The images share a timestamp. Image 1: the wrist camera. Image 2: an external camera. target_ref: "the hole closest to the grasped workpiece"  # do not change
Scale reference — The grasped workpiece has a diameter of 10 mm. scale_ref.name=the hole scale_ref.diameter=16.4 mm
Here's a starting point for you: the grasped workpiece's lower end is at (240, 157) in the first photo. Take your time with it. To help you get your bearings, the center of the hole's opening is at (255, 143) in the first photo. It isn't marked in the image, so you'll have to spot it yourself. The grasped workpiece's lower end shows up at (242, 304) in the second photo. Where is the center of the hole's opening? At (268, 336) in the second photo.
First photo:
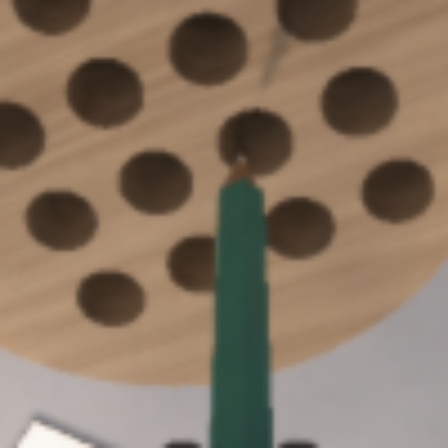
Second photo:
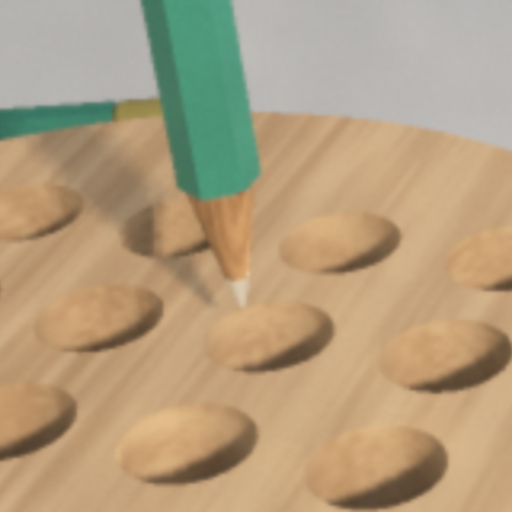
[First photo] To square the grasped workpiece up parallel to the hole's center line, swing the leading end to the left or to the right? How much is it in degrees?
Left, 0.1°
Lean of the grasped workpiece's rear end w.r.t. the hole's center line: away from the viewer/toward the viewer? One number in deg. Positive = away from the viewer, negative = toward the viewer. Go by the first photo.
-0.5
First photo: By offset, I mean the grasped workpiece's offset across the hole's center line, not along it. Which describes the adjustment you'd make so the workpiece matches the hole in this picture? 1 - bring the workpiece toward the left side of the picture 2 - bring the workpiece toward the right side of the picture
2
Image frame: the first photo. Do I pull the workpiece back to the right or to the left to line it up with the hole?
right
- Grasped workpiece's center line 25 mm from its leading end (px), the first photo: (240, 222)
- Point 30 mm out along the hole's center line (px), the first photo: (257, 219)
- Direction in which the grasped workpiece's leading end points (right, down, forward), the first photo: [0.00, -0.54, 0.84]
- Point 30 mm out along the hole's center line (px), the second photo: (232, 120)
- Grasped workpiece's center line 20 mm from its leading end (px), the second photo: (215, 159)
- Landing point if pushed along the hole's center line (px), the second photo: (249, 347)
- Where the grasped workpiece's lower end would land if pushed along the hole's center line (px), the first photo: (240, 143)
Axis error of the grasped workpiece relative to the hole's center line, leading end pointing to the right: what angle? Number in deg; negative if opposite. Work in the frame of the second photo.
0.4
